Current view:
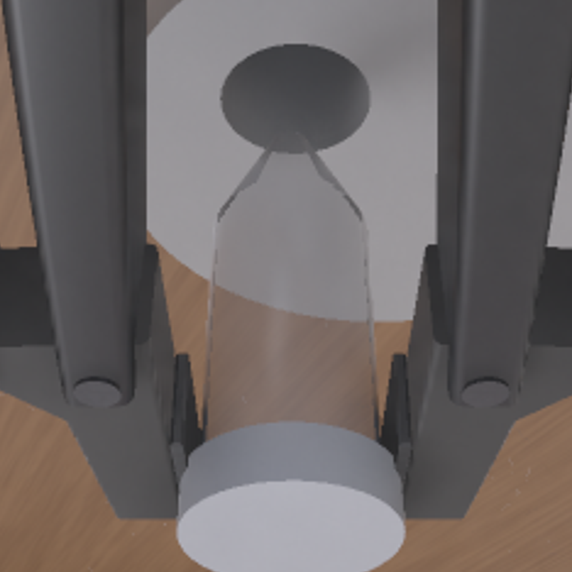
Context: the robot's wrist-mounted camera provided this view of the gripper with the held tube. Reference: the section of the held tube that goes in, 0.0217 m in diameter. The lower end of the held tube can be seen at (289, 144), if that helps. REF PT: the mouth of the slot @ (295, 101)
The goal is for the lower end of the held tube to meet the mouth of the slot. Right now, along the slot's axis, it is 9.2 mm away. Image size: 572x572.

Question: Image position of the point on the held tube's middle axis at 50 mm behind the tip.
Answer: (290, 415)
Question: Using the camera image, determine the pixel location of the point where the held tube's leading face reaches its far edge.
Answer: (289, 157)
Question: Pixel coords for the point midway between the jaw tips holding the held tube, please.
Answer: (290, 475)
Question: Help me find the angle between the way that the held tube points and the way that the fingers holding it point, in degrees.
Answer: 87°
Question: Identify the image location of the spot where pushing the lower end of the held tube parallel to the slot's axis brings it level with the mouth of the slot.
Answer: (289, 104)
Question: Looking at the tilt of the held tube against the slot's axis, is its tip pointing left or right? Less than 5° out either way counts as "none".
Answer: none
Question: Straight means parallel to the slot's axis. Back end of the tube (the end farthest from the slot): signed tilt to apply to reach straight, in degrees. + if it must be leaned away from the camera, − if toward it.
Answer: 3°
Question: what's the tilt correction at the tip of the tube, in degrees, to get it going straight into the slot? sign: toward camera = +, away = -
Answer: +3°
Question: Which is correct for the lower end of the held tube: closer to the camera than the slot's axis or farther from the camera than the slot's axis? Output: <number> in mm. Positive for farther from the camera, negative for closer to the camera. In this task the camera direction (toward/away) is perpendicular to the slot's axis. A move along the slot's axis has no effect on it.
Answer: 1
